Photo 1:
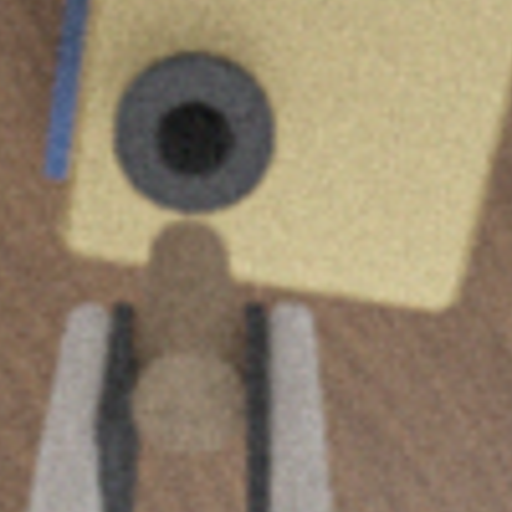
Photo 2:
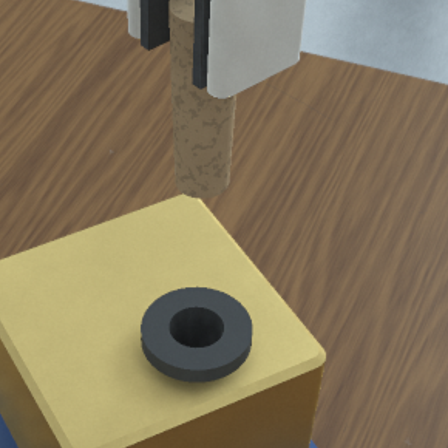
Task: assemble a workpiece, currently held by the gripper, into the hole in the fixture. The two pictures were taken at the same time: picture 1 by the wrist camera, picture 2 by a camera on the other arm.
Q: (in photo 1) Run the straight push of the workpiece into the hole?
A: Yes. It's lined up and straight, so slide it straight in.

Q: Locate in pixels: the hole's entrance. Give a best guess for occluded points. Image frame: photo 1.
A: [194, 139]

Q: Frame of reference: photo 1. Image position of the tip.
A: [188, 256]

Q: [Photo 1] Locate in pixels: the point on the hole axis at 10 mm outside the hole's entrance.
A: [193, 163]

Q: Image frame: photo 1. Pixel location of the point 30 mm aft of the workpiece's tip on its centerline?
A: [189, 365]

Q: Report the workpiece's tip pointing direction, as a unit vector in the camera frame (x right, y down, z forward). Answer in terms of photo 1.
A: [-0.02, -0.45, 0.89]

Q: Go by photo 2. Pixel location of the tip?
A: [202, 181]

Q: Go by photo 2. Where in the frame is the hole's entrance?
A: [196, 327]

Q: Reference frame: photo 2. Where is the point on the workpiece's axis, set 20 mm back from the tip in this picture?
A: [203, 95]

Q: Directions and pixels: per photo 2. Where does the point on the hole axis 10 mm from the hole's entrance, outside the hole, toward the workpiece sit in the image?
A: [197, 297]

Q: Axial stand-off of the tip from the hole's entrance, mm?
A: 43.4 mm

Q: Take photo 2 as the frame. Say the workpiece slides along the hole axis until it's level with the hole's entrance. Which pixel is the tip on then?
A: [196, 327]

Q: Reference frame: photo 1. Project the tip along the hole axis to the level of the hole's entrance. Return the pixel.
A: [194, 139]

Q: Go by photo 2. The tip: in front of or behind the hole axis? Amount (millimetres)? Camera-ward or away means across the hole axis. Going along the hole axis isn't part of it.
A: 0.0 mm
